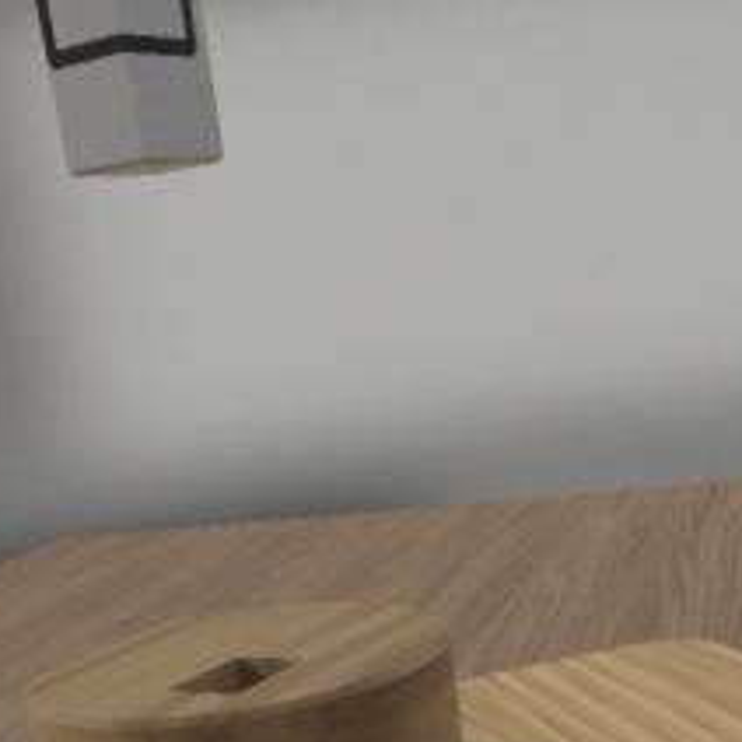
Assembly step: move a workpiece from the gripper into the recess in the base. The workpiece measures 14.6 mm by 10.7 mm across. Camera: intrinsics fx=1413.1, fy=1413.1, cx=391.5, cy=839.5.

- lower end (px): [148, 170]
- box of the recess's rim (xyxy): [164, 657, 305, 694]
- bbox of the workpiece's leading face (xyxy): [76, 162, 218, 177]
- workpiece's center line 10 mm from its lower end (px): [131, 70]
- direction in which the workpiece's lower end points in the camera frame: [0.13, 0.92, 0.37]
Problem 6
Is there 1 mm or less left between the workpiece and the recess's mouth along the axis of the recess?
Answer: no
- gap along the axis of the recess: 59 mm
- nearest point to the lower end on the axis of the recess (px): [148, 170]
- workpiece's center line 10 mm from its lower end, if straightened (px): [131, 70]
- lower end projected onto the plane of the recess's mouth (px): [236, 675]
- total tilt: 0 deg
